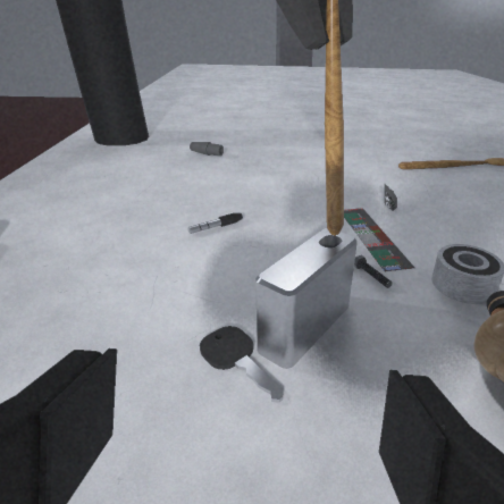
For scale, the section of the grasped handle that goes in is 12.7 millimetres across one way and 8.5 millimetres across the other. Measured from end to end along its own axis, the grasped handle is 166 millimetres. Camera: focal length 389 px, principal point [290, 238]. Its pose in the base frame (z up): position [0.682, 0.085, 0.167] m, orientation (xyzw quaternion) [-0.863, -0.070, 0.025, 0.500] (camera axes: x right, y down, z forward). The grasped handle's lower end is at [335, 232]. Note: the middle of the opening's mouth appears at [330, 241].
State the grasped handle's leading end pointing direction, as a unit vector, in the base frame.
[0.10, -0.05, -0.99]
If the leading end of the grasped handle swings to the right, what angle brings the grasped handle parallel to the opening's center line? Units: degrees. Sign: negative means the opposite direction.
-6
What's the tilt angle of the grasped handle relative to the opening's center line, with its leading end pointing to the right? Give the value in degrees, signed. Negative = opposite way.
6
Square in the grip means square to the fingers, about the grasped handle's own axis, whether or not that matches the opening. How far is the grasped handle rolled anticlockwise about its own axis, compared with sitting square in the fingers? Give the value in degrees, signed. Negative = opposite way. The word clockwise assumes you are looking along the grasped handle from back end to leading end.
25
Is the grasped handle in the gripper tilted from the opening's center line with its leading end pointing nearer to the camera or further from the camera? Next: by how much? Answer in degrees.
3 degrees nearer
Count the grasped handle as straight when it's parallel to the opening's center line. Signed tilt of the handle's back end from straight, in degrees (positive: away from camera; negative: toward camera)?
+3°
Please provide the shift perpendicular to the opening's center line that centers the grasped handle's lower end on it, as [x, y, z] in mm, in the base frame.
[-2.5, -0.1, 0.0]
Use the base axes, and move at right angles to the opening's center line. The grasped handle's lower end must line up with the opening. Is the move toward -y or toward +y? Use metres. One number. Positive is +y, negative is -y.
-0.0001
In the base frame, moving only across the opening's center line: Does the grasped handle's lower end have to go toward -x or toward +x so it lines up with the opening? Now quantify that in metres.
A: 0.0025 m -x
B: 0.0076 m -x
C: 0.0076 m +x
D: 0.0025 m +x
A
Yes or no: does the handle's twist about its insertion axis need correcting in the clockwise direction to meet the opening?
Yes
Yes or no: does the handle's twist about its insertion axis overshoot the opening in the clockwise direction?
No
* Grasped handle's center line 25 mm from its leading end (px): [334, 191]
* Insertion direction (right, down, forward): [-0.03, 0.87, 0.50]
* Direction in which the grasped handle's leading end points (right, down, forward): [0.06, 0.90, 0.44]
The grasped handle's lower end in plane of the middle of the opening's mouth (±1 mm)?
No
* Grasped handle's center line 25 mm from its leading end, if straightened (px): [339, 192]
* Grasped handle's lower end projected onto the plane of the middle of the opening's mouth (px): [334, 241]
